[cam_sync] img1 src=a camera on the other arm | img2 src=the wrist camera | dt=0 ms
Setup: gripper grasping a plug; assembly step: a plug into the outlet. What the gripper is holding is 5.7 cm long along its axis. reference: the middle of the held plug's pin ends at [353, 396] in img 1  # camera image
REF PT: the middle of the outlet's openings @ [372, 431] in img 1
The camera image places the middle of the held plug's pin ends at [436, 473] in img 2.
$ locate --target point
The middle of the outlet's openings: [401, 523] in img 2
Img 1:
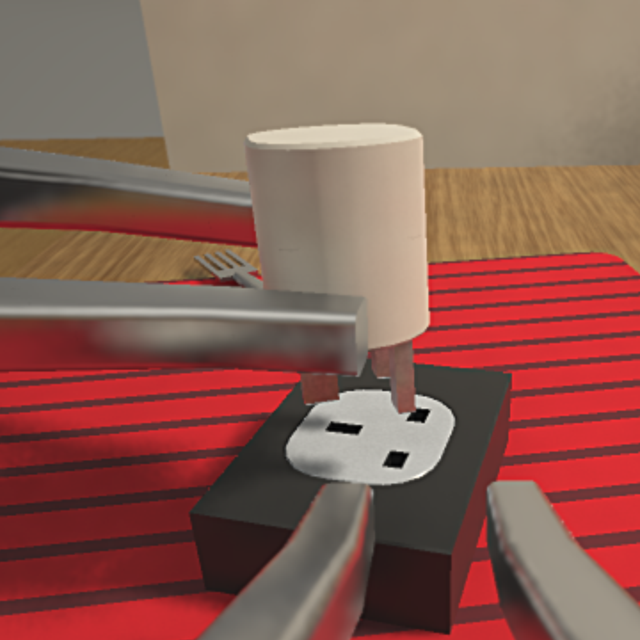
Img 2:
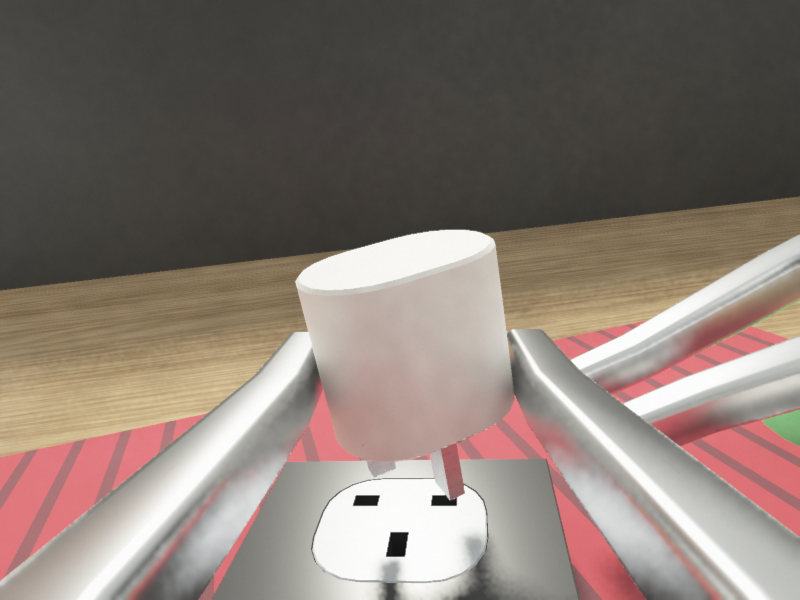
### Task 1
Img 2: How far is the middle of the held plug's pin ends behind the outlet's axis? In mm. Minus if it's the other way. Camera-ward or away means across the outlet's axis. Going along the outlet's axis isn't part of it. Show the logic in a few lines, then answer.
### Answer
Img 2: tip at [436, 473], outlet at [401, 523]
Img 1: tip at [353, 396], outlet at [372, 431]
Let g be the gap along the axis, d the offset away from img 2's camera, and s the offset to the right in img 2
s ≈ 10.3 mm
In img 2 it looks 10.7 mm out along the axis: 0.78 g + 0.63 d - 0.03 s = 10.7
In img 1 it looks -4.0 mm across the axis (right is positive): 0.98 d - 0.18 s = -4.0
Solving: g = 15.9 mm, d = -2.2 mm
Answer: -2.2

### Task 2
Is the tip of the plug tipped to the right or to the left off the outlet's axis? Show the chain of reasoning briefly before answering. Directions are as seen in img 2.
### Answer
Tip at [436, 473]
50 mm back along its center line: [400, 287]
If it were straight, that would be at [420, 281]
The difference has a component of 20.1 px to the left
At about 4.49 px/mm, that's 20.1 / 4.49 = 4.5 mm
Its top leans asin(4.5 / 50) = 5° that way, so its tip points to the right
Answer: right

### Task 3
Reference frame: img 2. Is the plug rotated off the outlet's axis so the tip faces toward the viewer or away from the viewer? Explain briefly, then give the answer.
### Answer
If it were straight, the plug would be seen about 56° from end-on
It's seen about 53° from end-on
Its top leans 56 - 53 = 3° toward the viewer, so its tip points away from the viewer
Answer: away

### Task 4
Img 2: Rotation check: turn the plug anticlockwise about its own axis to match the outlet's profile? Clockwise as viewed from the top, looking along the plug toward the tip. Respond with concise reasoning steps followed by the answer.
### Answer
Across its tip, its midline runs from [384, 495] to [484, 452]
Matched to the outlet, that would run from [381, 477] to [492, 468]
So it's rolled about 29° anticlockwise
Answer: no

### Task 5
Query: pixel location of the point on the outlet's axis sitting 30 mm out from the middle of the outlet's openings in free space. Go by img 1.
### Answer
[366, 322]

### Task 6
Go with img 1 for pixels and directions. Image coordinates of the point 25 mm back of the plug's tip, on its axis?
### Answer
[343, 290]

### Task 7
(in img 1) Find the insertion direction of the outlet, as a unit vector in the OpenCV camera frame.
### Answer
[0.02, 0.84, 0.54]

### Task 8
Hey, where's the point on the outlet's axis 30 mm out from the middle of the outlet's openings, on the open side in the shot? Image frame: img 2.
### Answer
[389, 422]

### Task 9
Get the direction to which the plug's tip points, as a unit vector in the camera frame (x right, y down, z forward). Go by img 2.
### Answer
[0.18, 0.92, 0.33]

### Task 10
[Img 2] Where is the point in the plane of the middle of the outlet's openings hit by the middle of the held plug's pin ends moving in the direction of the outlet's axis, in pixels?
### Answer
[440, 525]

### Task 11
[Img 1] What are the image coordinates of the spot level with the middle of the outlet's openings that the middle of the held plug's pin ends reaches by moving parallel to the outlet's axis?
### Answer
[356, 453]

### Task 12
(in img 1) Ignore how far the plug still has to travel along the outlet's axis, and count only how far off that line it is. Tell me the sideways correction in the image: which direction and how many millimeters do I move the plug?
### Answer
Right, 4.1 mm

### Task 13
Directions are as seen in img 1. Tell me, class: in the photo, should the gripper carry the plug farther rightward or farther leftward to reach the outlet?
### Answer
It should carry it farther rightward.
